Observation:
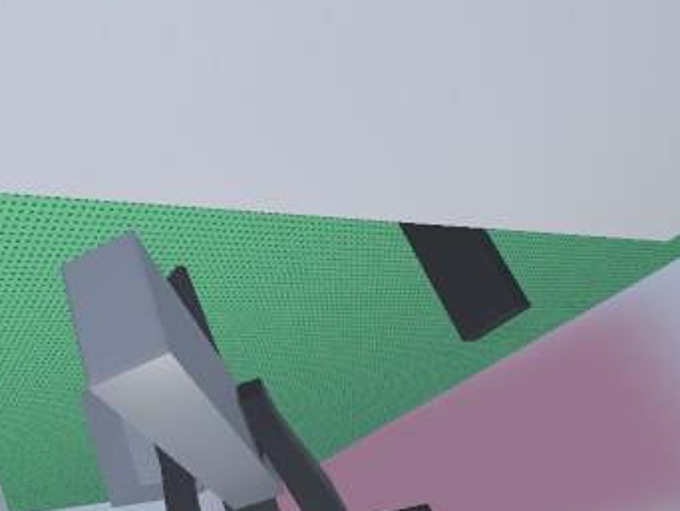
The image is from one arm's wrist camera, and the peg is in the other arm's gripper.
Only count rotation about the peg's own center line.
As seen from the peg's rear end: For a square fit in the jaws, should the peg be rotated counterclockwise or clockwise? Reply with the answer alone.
Counterclockwise

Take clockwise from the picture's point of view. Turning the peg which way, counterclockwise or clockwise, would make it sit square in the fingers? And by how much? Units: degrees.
4 deg clockwise

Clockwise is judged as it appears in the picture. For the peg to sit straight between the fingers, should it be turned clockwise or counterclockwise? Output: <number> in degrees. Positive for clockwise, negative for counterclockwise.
4
